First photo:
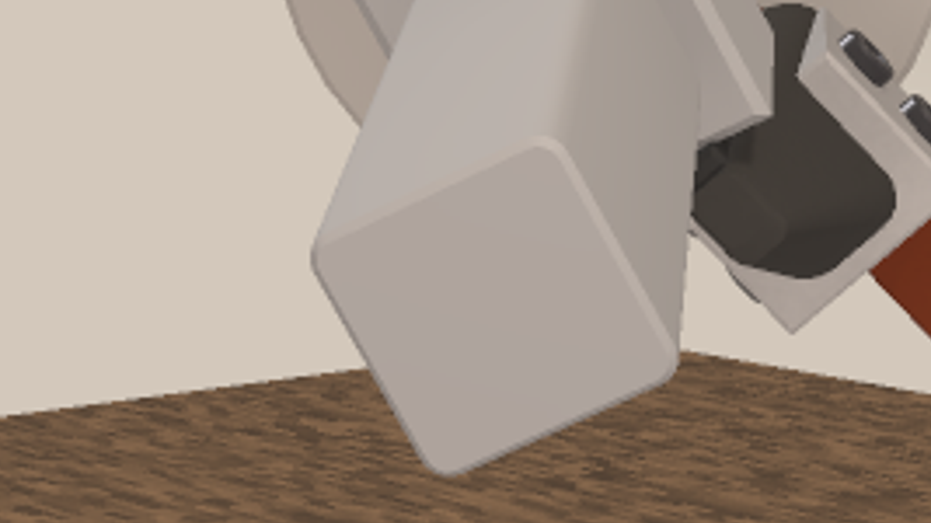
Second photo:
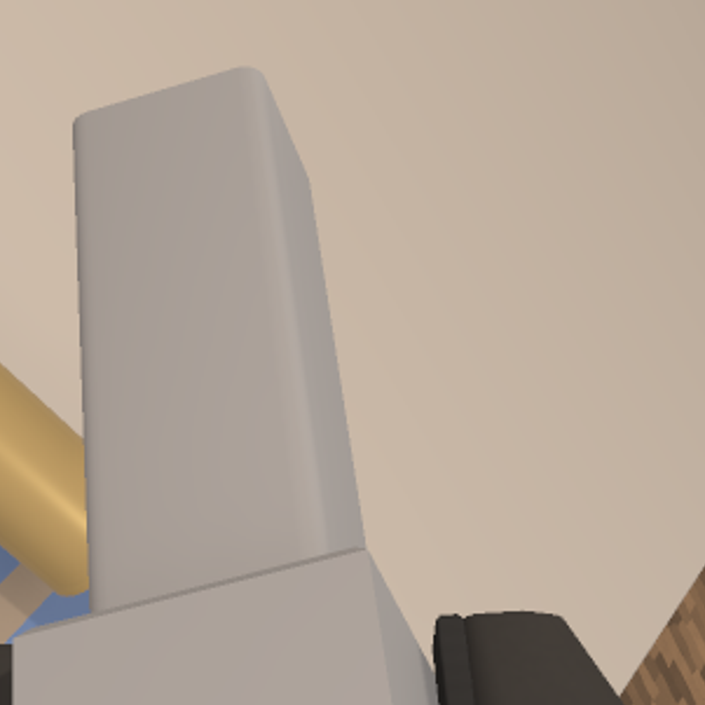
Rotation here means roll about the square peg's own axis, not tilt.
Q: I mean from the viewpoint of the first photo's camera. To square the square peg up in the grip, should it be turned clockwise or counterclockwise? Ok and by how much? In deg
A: 16° counterclockwise
